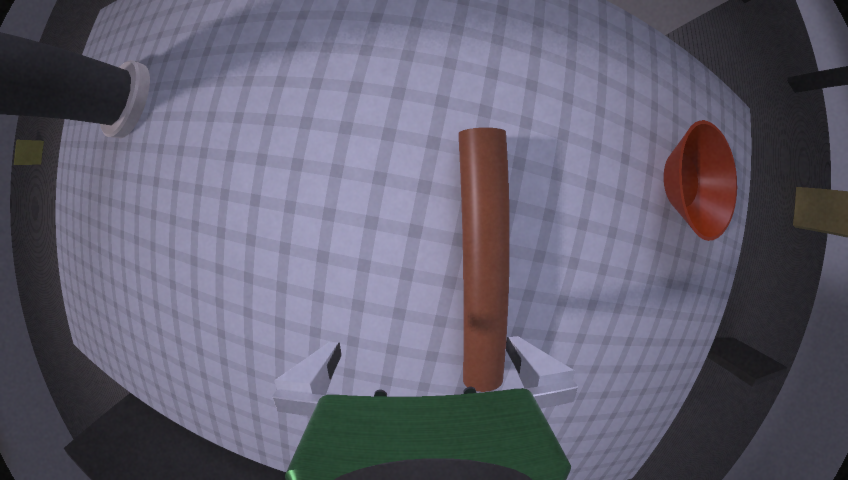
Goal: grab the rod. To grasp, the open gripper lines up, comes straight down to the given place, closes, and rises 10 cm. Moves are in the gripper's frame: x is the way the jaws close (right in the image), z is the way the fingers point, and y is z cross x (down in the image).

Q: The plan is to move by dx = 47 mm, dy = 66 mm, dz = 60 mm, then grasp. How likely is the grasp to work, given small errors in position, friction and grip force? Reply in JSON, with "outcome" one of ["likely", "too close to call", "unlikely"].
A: {"outcome": "too close to call"}
